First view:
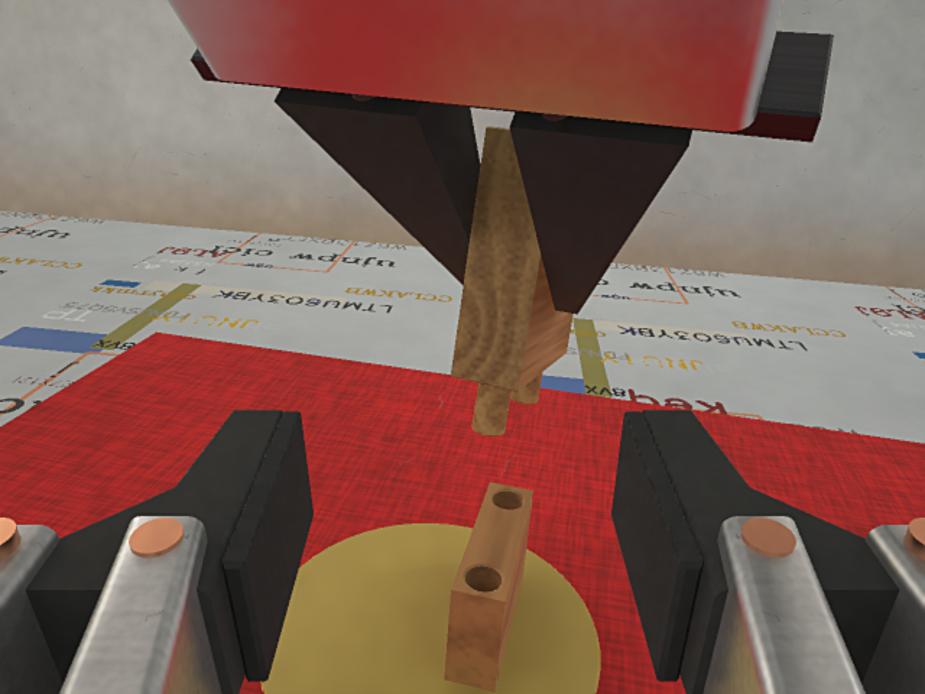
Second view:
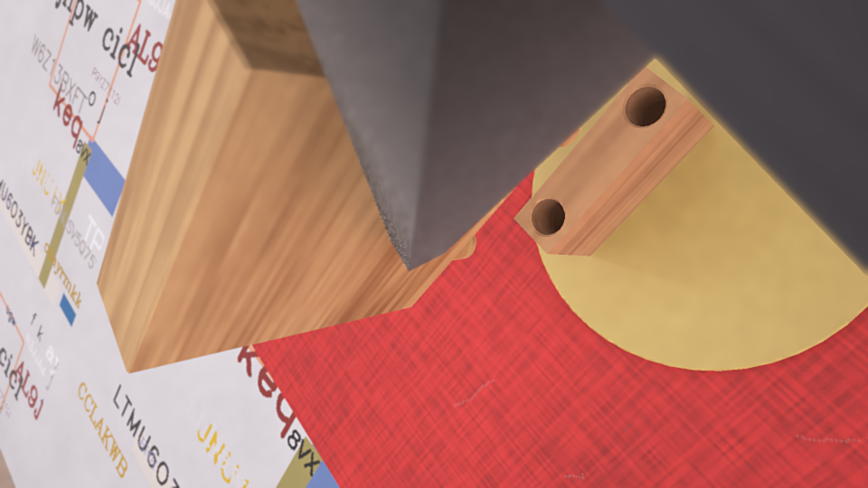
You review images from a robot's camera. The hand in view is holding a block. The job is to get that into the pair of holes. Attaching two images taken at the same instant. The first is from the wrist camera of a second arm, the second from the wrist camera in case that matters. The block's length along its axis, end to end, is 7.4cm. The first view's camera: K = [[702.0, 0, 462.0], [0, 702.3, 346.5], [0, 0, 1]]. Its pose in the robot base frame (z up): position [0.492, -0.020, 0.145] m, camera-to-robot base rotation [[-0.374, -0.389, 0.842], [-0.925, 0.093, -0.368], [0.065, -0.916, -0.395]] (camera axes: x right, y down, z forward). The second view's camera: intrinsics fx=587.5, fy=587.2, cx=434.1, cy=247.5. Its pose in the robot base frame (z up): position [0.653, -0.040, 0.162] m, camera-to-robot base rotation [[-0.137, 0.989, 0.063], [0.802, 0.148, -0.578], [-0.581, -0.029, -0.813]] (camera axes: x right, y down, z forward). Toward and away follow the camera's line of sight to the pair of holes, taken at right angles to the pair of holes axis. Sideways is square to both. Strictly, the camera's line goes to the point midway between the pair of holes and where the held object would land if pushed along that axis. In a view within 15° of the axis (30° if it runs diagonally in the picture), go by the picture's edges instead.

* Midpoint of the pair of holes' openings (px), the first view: [496, 534]
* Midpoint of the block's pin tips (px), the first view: [507, 414]
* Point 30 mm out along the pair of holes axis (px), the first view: [506, 444]
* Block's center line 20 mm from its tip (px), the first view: [518, 346]
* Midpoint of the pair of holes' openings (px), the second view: [593, 163]
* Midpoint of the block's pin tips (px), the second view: [509, 187]
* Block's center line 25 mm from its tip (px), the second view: [426, 191]
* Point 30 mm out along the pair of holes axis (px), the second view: [542, 143]
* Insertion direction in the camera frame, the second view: [0.58, 0.03, 0.81]
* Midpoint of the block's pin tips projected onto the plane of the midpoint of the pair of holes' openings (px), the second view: [569, 201]
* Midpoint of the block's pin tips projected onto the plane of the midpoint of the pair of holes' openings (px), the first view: [497, 510]
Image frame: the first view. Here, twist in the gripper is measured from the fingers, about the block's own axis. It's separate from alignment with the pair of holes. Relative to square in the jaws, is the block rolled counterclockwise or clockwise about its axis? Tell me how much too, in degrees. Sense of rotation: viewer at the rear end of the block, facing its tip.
0°
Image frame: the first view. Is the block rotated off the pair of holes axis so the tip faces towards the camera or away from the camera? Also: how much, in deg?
12° towards
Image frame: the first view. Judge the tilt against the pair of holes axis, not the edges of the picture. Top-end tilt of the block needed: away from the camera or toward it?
The top end needs tilting 12° toward the camera.
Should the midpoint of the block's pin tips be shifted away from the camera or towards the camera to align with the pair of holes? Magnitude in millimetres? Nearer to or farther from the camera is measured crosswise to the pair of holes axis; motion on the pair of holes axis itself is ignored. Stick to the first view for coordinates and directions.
11.3 mm towards
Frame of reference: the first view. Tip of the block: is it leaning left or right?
Left.
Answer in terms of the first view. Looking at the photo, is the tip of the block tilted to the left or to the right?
To the left.
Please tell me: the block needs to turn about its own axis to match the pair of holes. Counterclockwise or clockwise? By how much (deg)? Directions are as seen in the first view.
7° counterclockwise
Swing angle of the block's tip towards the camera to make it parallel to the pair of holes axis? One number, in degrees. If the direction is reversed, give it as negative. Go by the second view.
-7
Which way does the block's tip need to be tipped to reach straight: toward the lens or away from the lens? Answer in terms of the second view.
Away from the lens, by 7°.
